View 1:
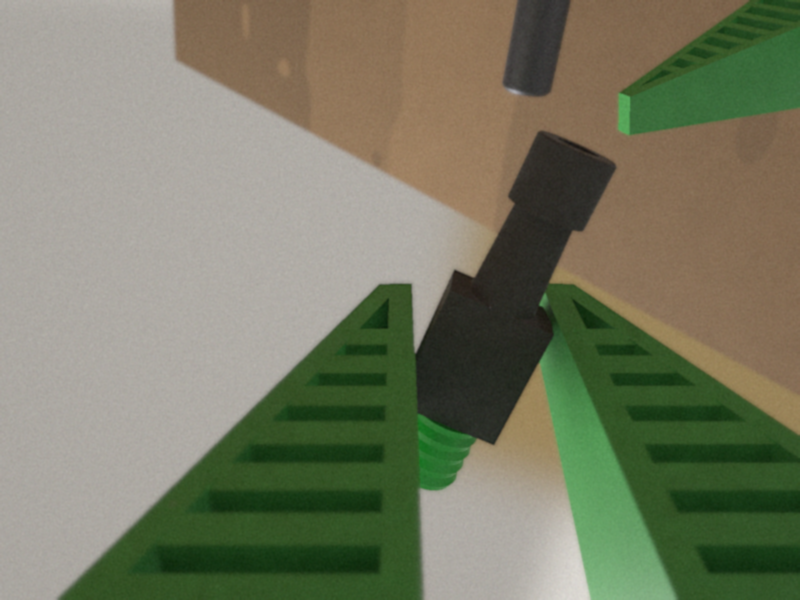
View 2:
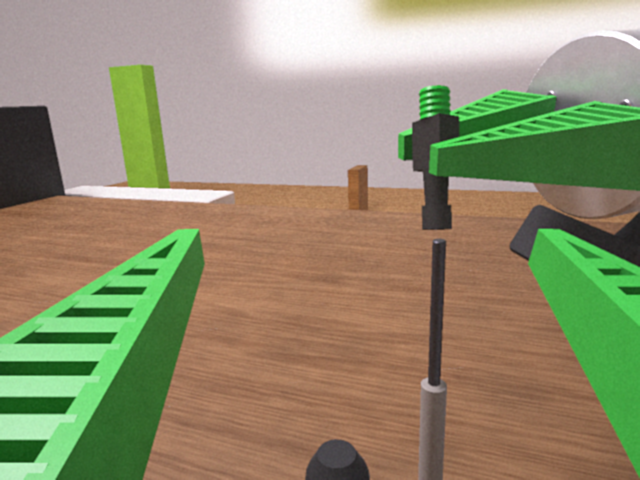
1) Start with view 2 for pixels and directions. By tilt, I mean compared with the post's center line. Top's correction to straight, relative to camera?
16° toward the camera.
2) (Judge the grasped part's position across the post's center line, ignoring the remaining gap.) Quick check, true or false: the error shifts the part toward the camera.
True
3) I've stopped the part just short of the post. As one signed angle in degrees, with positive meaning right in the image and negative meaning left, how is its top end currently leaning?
-3°
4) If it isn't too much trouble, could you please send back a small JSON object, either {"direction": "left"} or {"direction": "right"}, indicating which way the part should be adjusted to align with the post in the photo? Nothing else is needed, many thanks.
{"direction": "right"}
